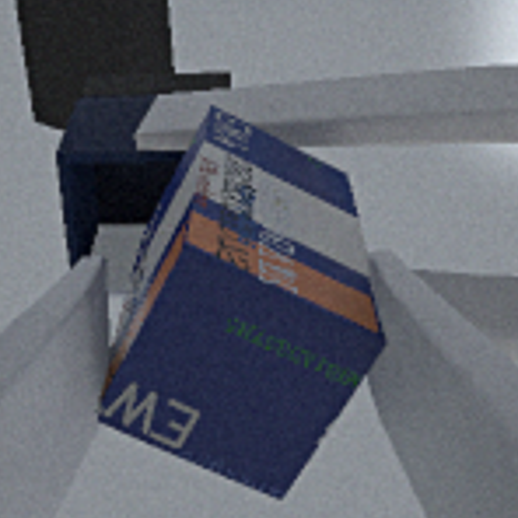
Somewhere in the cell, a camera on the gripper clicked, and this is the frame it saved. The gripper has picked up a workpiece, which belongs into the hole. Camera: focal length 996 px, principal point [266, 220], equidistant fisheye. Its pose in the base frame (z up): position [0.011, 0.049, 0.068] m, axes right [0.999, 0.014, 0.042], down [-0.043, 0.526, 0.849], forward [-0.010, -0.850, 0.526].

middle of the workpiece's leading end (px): [244, 203]
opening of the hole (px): [145, 227]
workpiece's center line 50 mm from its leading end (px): [239, 306]
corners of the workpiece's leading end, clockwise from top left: [211, 104], [347, 174], [275, 296], [143, 233]
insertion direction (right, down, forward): [-0.01, -0.49, 0.87]
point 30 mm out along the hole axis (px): [132, 298]
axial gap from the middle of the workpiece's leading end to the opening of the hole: 10.8 mm
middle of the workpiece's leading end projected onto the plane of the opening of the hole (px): [244, 181]
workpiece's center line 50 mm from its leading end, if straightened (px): [242, 338]

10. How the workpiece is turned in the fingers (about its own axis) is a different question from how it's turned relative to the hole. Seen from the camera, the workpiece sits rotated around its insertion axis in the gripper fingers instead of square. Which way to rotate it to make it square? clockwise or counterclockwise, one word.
counterclockwise

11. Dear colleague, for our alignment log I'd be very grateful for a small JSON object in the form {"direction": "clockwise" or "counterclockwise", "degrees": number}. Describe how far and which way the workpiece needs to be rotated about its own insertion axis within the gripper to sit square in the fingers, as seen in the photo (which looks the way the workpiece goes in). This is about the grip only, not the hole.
{"direction": "counterclockwise", "degrees": 29}

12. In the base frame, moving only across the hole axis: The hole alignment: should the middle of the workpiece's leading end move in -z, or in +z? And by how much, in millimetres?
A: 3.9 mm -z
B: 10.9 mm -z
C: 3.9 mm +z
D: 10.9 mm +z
D

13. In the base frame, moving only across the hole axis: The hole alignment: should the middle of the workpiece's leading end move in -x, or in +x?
-x

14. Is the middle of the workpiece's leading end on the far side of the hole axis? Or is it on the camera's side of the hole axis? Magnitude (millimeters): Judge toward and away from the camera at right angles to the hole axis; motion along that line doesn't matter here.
camera's side, 14.8 mm

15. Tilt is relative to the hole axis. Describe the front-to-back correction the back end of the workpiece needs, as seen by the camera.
Leaning away from the camera

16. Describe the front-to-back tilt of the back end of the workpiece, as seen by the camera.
Leaning toward the camera

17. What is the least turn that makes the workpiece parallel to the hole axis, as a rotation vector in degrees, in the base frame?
[7, 0, 0]

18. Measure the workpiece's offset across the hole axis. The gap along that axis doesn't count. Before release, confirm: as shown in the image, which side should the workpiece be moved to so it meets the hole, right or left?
Left

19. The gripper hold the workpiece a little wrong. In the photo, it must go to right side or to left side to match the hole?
Left side

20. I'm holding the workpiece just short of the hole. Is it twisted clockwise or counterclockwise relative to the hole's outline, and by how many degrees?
Clockwise, 29 degrees.

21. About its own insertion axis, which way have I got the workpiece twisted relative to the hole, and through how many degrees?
Clockwise, through 29 degrees.

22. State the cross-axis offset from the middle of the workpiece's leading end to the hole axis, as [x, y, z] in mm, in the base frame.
[-23.8, 0.5, 10.9]
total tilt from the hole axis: 7°
